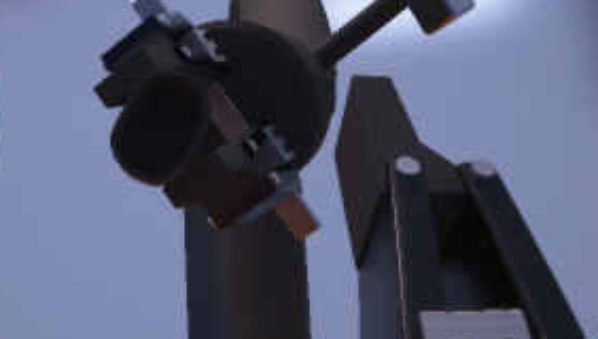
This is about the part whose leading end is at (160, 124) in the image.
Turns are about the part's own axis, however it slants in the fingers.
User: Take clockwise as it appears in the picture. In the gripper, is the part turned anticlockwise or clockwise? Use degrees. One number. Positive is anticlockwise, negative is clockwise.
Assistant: 28

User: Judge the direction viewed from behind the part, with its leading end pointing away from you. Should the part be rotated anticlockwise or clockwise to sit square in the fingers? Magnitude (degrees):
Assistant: 28 degrees anticlockwise

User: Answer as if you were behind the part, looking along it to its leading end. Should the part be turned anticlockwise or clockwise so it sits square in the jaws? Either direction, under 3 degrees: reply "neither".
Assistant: Anticlockwise
